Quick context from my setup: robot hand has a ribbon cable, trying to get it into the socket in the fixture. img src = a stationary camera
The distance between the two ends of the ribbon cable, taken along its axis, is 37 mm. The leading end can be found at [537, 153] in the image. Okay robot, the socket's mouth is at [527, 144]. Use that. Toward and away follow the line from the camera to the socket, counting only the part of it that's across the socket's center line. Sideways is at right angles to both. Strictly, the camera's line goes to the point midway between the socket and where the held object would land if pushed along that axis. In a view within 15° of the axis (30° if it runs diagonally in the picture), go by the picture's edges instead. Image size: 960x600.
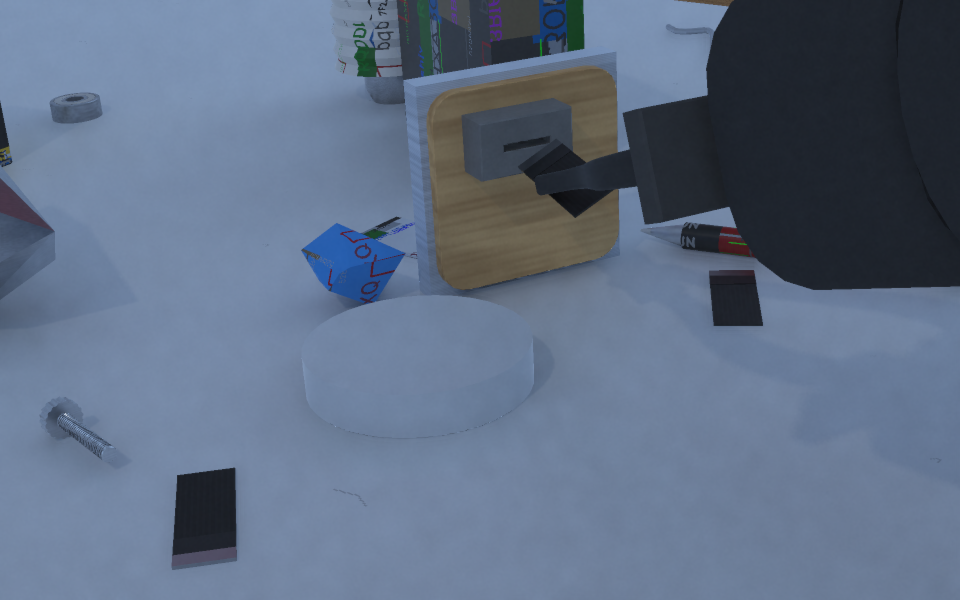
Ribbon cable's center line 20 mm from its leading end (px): [567, 178]
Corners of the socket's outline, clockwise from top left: [504, 145], [550, 136], [550, 143], [504, 152]
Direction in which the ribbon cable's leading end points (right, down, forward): [-0.35, -0.41, 0.84]
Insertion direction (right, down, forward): [-0.43, -0.34, 0.84]
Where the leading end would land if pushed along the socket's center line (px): [531, 150]
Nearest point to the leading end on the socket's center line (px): [533, 147]
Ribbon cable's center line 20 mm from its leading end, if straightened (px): [574, 173]
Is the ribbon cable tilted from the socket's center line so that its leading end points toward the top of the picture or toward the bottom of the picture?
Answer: Up
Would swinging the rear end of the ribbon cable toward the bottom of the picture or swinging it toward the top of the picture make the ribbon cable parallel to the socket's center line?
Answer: Up
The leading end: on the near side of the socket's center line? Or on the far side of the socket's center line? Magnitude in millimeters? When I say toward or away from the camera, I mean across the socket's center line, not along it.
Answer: 2.0 mm to the far side
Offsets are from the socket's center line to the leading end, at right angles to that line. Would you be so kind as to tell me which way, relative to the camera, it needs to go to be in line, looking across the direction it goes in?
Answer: Toward the camera
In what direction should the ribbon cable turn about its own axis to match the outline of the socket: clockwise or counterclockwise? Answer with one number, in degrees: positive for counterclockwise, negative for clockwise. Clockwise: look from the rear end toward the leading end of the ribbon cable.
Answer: -28
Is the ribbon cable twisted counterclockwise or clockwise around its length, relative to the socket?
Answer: Counterclockwise
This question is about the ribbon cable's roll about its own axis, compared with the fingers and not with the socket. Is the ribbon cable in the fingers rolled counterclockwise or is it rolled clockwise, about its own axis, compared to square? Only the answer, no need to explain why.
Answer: Counterclockwise
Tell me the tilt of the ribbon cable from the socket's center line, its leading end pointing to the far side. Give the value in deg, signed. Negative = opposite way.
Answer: 2
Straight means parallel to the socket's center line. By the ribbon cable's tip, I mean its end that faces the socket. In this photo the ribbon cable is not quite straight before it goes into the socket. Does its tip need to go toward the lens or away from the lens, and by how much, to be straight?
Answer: Toward the lens, 2°
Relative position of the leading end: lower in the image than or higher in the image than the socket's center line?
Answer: Lower
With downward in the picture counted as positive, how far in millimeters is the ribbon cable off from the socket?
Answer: +0.9 mm
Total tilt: 6°
